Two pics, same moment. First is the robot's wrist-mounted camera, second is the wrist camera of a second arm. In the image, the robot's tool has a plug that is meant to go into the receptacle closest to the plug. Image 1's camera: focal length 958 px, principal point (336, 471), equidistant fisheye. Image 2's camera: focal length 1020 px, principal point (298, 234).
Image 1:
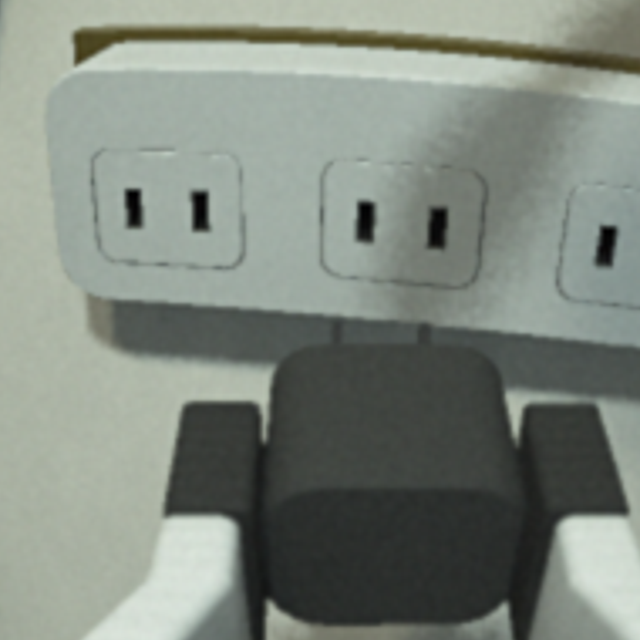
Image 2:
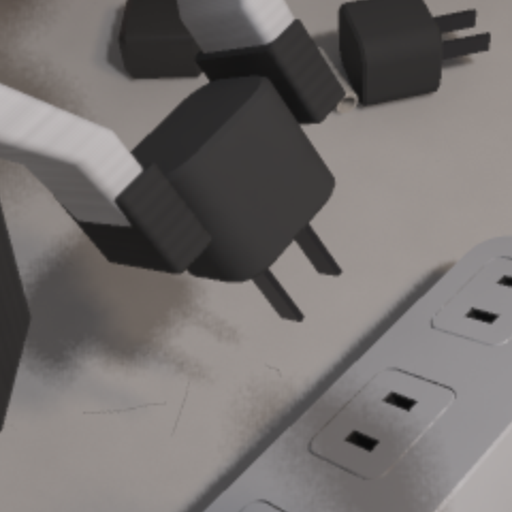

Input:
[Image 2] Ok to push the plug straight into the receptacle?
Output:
No. Tilt the plug's rear end 10° to the right, pivoting on its tip. Shift the plug 0.23 cm to the right and 0.43 cm toward the viewer. Then guide it straight in.
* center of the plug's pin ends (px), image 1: (380, 337)
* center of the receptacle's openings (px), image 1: (401, 225)
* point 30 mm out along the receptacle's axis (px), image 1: (385, 299)
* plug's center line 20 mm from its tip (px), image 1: (385, 424)
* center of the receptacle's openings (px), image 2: (381, 420)
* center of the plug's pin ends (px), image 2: (312, 296)
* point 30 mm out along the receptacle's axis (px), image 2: (333, 312)
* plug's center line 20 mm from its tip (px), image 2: (259, 223)
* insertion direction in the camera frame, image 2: [0.36, 0.80, 0.48]
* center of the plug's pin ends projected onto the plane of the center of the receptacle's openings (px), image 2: (365, 413)
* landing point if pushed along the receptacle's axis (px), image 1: (398, 250)
